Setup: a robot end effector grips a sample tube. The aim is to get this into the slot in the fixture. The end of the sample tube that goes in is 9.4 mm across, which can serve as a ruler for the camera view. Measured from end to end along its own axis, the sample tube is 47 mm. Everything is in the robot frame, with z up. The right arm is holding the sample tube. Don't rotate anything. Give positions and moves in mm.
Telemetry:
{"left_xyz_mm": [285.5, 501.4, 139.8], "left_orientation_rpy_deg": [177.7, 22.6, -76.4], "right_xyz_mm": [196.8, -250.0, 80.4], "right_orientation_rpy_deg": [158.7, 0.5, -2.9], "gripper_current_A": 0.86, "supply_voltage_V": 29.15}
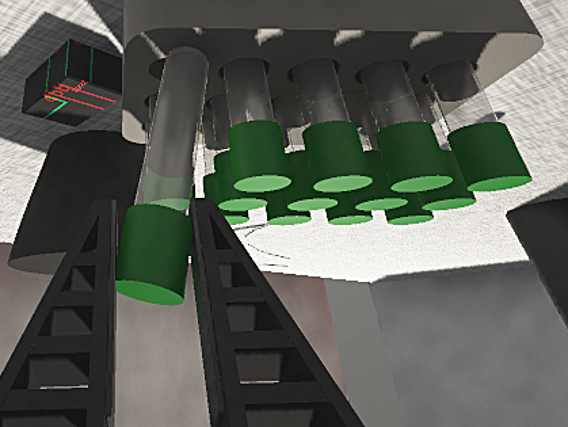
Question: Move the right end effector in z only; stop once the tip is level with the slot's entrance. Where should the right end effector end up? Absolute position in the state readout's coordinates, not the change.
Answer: [196.8, -250.0, 79.2]
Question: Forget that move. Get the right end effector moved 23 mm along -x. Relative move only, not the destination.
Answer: [-23.0, 0.0, 0.0]
